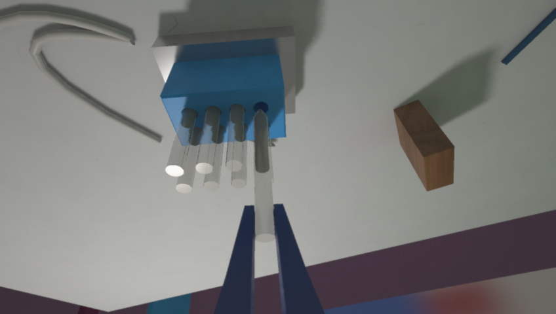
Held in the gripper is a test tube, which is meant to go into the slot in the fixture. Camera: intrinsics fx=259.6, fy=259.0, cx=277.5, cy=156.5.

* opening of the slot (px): (261, 108)
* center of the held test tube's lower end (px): (260, 110)
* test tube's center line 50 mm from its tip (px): (262, 172)
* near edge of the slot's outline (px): (260, 102)
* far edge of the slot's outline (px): (261, 114)
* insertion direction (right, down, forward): [-0.07, -0.73, 0.68]
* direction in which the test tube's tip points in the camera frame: [-0.07, -0.75, 0.66]
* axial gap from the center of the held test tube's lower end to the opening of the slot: 0 mm
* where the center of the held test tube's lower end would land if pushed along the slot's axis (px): (260, 110)
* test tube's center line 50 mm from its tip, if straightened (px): (262, 169)
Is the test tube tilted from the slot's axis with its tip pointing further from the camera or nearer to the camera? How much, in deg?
nearer, 2°
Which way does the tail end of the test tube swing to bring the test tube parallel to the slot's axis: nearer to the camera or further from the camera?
nearer
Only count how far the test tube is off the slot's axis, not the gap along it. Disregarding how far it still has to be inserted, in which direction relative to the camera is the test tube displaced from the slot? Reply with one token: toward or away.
away
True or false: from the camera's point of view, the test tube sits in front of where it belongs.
False
